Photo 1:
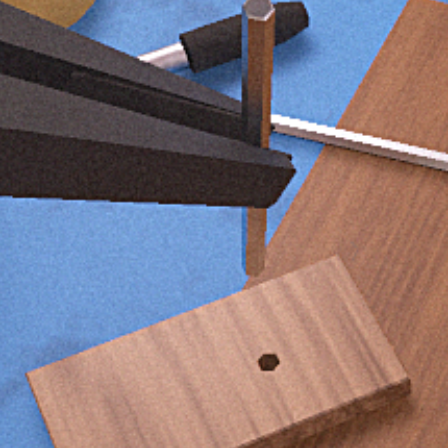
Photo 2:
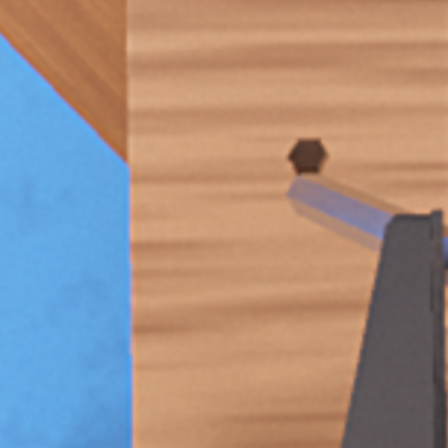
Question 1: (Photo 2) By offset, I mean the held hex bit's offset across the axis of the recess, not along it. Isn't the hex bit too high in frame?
Yes
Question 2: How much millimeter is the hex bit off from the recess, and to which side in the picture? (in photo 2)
1 mm to the left
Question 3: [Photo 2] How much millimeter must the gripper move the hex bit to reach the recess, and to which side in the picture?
1 mm to the right
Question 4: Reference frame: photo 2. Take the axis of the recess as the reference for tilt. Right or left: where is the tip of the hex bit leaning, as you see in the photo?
left
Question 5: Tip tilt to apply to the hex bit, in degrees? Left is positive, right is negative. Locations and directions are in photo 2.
-15°
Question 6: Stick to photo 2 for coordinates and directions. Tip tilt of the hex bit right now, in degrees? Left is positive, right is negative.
+15°
